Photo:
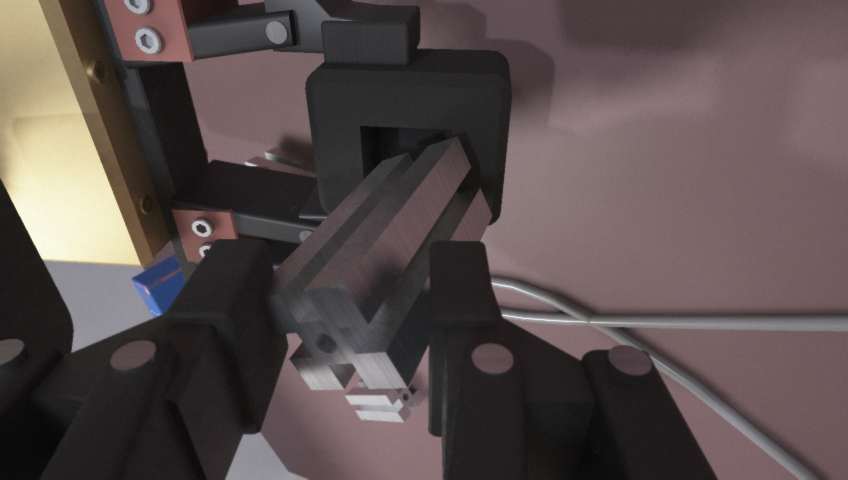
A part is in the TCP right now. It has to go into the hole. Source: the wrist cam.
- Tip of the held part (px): (436, 188)
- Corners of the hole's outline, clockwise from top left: (359, 125), (452, 129), (449, 211), (365, 206)
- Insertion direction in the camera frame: [0.12, -0.55, 0.83]
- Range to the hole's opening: 11.7 cm
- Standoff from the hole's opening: 3.3 mm
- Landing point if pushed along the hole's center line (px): (438, 181)
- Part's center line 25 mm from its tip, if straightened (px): (424, 249)

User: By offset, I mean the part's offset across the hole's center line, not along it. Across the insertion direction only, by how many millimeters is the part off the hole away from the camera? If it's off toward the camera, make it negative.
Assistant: +0.7 mm

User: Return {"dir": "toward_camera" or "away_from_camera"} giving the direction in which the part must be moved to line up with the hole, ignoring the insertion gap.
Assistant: {"dir": "toward_camera"}

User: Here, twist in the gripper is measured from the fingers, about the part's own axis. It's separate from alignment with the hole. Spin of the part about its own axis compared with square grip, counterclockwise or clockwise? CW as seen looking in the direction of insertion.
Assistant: Counterclockwise

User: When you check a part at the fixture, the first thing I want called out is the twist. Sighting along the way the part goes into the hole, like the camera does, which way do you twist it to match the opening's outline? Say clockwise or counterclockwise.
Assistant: clockwise

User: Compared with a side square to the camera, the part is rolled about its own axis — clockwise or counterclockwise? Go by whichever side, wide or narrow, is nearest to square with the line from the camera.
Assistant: Clockwise

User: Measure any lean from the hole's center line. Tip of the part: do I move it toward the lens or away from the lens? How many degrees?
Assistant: Away from the lens, 6°

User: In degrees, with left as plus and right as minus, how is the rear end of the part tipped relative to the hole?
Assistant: +13°

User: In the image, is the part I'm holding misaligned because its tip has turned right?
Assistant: Yes

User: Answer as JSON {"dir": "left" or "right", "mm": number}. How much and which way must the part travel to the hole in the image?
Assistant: {"dir": "left", "mm": 7.7}

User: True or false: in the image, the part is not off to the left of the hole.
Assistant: True
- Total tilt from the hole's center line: 15°
